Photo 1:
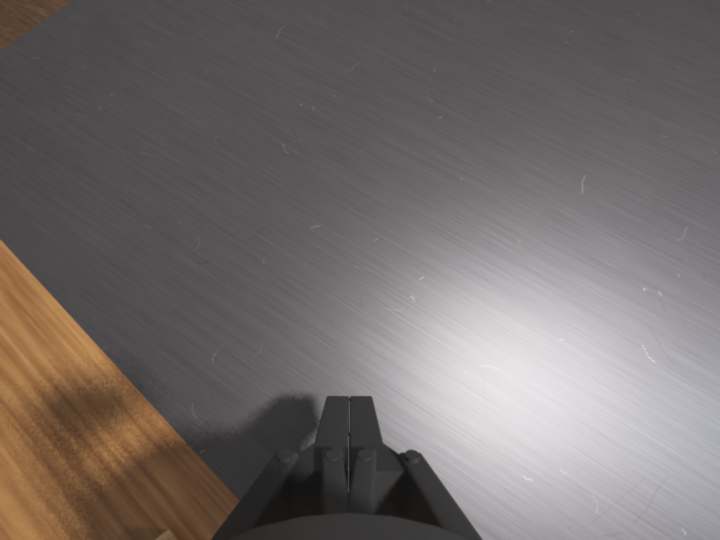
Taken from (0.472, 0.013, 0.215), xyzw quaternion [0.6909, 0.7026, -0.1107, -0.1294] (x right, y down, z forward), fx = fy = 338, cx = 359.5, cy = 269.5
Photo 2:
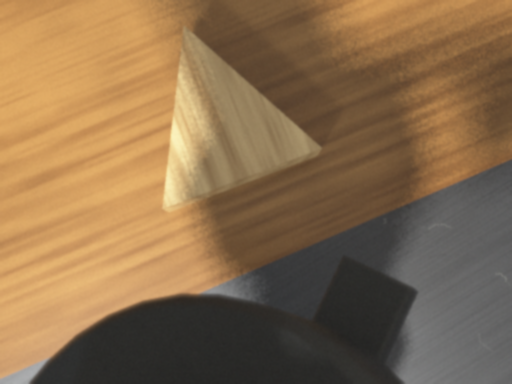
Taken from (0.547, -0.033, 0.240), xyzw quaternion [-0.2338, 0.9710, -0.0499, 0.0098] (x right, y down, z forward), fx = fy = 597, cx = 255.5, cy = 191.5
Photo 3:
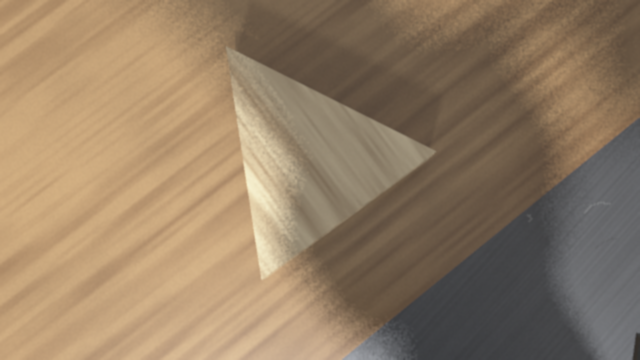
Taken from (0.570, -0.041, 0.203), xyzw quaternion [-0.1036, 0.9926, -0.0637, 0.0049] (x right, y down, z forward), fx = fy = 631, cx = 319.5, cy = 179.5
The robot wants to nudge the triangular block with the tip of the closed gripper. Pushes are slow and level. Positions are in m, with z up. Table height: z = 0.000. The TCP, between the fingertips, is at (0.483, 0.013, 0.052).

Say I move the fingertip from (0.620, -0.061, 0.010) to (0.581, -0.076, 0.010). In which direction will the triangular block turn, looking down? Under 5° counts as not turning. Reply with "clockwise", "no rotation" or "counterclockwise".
clockwise

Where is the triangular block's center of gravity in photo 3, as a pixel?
(308, 161)
